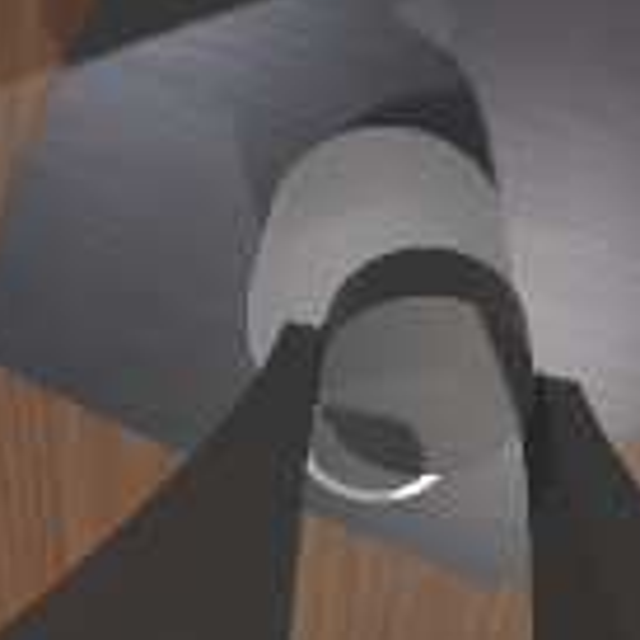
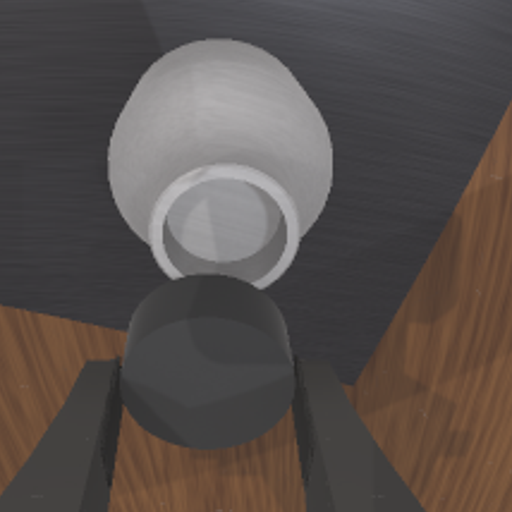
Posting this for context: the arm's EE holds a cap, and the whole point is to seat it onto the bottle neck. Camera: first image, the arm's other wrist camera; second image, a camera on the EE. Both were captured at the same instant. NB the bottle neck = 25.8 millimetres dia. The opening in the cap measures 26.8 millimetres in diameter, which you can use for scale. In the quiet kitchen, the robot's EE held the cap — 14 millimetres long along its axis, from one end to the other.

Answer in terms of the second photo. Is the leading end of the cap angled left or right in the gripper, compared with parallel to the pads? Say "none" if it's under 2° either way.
none
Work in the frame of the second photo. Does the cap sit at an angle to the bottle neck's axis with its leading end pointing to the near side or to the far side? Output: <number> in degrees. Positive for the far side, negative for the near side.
0.0
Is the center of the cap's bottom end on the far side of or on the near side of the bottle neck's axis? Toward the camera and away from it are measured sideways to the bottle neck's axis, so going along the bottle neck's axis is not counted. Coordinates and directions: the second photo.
Far side
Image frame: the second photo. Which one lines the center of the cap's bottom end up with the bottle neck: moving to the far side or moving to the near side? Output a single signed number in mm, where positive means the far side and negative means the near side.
-21.4
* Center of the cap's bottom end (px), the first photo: [425, 336]
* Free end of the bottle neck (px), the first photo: [374, 441]
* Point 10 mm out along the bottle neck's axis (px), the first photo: [372, 482]
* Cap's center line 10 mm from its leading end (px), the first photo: [425, 375]
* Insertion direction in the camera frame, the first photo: [0.00, -0.51, 0.86]
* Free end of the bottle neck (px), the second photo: [224, 236]
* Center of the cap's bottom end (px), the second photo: [207, 341]
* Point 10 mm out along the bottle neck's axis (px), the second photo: [226, 264]
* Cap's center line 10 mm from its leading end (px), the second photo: [207, 376]
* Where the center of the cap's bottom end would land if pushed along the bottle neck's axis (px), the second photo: [207, 338]
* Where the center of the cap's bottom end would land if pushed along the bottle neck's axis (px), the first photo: [425, 332]
